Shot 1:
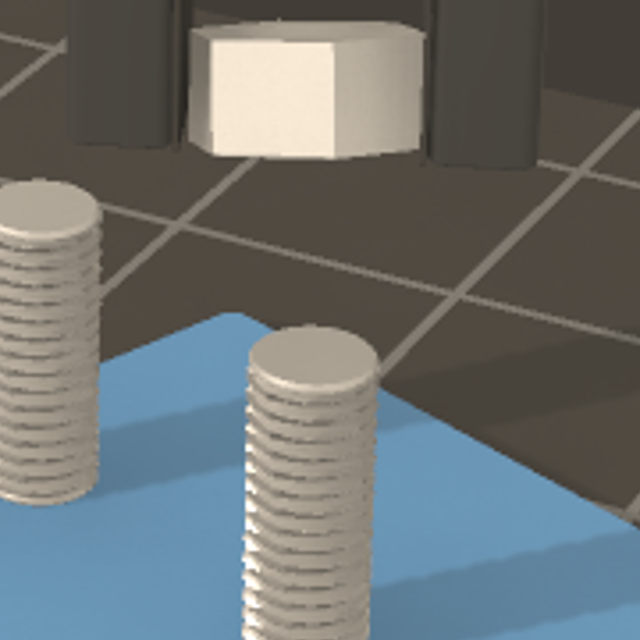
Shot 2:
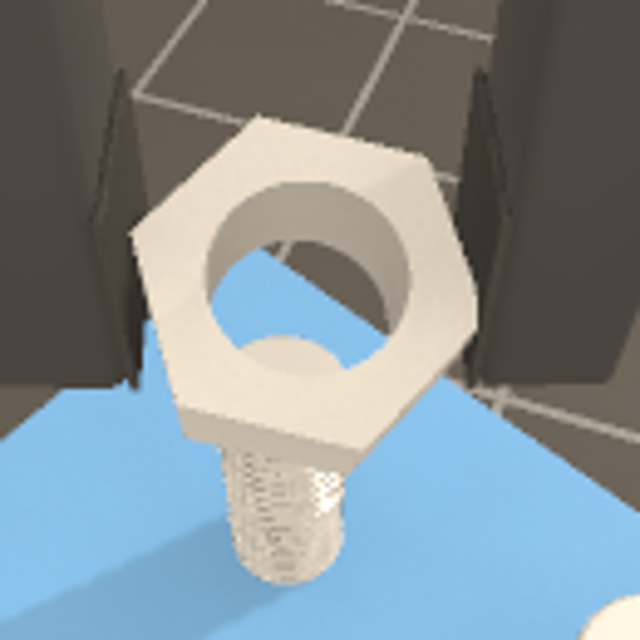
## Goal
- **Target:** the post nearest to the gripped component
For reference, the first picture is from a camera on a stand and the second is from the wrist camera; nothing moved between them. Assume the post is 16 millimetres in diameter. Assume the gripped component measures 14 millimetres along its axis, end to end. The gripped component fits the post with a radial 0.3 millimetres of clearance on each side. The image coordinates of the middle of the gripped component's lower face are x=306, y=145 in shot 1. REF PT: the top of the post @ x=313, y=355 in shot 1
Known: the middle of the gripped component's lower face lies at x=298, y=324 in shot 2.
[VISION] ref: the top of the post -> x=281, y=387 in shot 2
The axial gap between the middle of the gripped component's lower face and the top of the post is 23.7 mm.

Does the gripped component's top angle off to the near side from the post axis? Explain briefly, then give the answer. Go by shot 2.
Bottom at x=298, y=324
10 mm back along its center line: x=305, y=289
If it were straight, that would be at x=297, y=254
The difference has a component of 31.0 px to the near side
At about 9.27 px/mm, that's 31.0 / 9.27 = 3.3 mm
Its top leans asin(3.3 / 10) = 19° that way, so its bottom points to the far side
=> Yes

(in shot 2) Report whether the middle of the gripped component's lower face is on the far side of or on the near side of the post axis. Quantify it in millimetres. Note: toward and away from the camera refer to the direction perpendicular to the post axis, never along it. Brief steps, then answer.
Shot 2: bottom at x=298, y=324, post at x=281, y=387
Shot 1: bottom at x=306, y=145, post at x=313, y=355
Let g be the gap along the axis, d the offset away from shot 2's camera, and s the offset to the right in shot 2
s ≈ 1.9 mm
In shot 2 it looks 5.8 mm out along the axis: 0.54 g + 0.84 d - 0.01 s = 5.8
In shot 1 it looks 24.8 mm out along the axis: 0.87 g - 0.48 d + 0.02 s = 24.8
Solving: g = 23.8 mm, d = -8.4 mm
=> Near side, 8.4 mm

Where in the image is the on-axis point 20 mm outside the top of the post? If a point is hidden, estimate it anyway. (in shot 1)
x=317, y=205

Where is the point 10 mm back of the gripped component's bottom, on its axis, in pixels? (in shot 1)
x=305, y=61

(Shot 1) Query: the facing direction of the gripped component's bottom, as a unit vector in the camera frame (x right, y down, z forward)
[0.02, 1.00, 0.09]

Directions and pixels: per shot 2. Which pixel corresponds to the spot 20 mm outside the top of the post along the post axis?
x=277, y=278

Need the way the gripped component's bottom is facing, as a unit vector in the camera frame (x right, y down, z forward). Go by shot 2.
[-0.05, 0.36, 0.93]

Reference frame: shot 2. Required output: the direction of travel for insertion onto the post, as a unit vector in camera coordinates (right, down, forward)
[0.01, 0.65, 0.76]

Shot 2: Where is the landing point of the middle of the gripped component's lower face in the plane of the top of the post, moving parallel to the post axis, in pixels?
x=299, y=451

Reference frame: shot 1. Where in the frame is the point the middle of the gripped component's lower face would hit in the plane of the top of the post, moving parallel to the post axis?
x=301, y=320
